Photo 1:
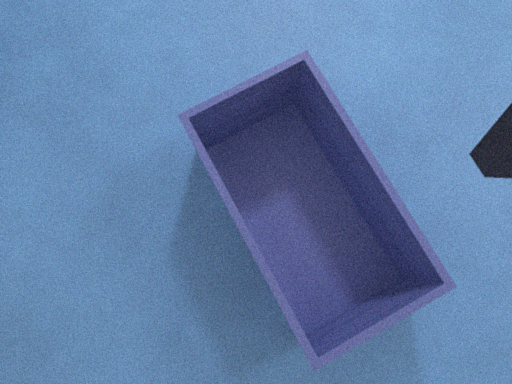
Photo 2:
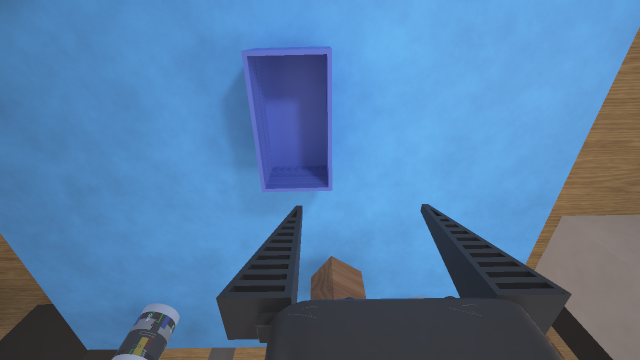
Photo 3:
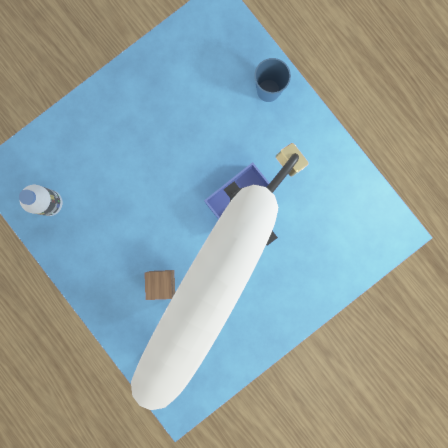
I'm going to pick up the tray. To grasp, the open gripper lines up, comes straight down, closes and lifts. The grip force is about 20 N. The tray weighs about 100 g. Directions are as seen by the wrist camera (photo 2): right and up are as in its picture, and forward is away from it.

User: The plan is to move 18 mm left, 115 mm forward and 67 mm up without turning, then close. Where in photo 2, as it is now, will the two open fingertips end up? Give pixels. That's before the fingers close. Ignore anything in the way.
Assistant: (293, 134) and (363, 133)

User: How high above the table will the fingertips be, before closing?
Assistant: 24 mm

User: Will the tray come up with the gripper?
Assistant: Yes.
